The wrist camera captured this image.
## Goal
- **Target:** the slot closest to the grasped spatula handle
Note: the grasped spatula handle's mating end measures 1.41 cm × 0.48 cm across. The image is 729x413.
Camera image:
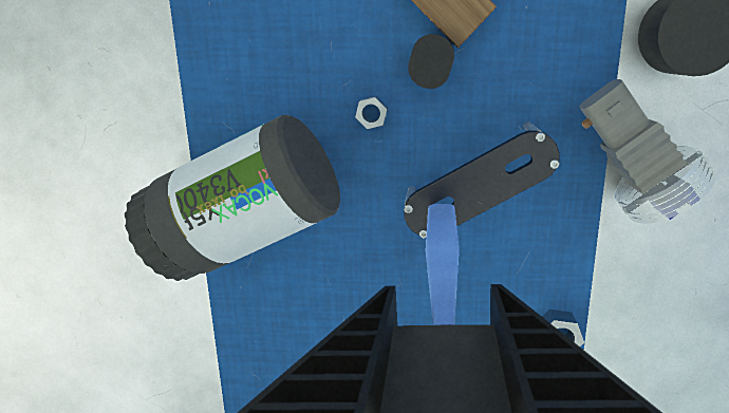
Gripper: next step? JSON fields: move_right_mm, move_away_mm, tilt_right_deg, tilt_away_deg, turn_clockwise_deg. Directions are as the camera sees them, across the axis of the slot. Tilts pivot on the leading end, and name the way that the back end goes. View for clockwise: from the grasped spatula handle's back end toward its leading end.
{"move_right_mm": -0.2, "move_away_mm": 0.1, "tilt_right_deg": 0, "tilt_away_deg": 0, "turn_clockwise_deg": -29}

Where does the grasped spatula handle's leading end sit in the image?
(441, 206)

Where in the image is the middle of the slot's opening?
(441, 206)

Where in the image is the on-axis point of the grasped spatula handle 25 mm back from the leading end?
(441, 222)

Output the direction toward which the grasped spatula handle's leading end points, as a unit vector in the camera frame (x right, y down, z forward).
[0.02, -0.29, 0.96]

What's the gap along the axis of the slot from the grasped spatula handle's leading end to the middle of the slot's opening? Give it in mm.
0.7 mm

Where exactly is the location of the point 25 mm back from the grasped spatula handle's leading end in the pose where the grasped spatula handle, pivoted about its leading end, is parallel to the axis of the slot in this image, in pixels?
(441, 222)

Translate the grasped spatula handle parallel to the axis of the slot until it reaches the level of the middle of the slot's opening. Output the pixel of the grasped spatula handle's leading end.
(441, 205)

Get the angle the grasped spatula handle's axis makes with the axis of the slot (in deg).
0.0
